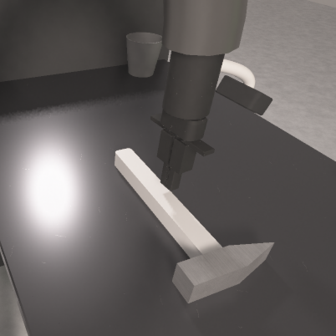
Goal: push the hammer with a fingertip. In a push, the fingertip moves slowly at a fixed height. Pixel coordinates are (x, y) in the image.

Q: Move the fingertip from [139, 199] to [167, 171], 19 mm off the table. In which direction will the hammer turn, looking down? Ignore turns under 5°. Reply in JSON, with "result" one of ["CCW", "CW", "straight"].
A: {"result": "CW"}
